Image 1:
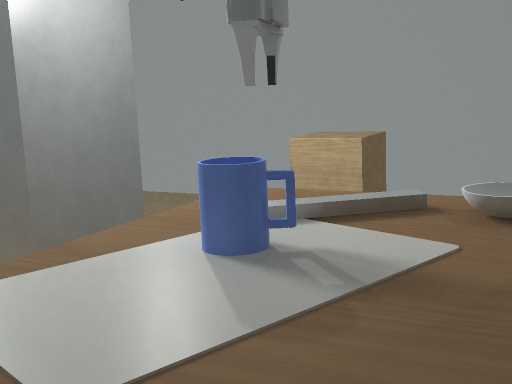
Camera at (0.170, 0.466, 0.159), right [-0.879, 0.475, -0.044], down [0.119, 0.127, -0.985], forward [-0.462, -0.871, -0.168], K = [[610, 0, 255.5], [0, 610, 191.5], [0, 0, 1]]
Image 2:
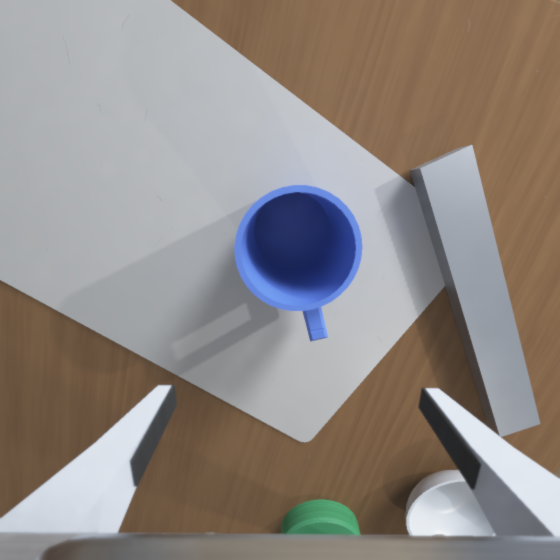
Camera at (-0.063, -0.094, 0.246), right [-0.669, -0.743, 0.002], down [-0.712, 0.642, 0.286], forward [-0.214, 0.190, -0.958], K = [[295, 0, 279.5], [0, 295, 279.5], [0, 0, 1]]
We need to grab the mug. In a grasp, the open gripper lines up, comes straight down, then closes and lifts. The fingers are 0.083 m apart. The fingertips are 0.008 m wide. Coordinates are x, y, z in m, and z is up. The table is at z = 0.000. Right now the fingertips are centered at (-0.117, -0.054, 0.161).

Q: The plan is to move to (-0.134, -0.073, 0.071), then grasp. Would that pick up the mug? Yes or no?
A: Yes

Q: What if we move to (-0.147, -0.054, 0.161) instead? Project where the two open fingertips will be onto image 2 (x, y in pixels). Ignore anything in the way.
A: (237, 446) and (466, 448)

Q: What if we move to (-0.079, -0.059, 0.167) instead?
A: (82, 316) and (367, 320)

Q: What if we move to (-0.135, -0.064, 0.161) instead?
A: (234, 412) and (473, 414)

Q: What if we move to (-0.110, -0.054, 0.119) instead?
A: (195, 326) and (370, 328)
